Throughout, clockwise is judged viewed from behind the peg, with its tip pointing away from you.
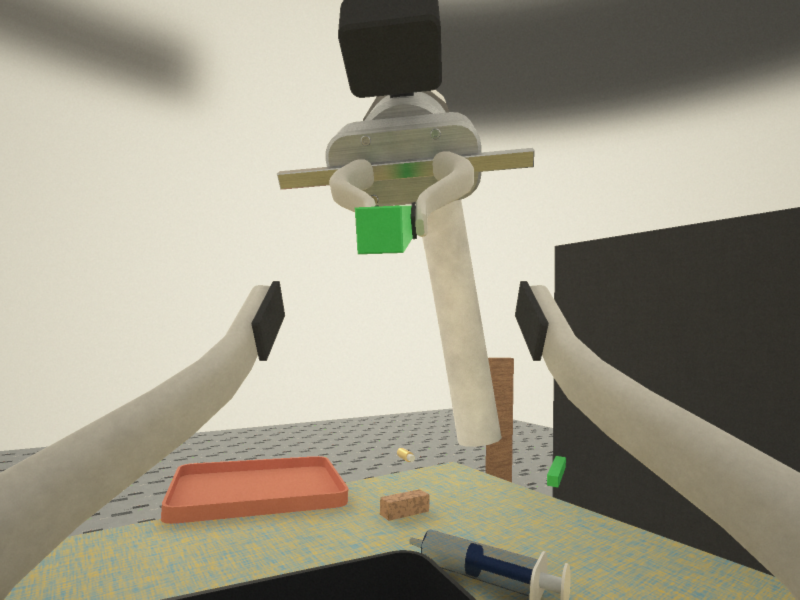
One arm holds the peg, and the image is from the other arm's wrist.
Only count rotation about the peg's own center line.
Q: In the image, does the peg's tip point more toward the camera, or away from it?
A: toward
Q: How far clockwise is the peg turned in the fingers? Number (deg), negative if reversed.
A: -2
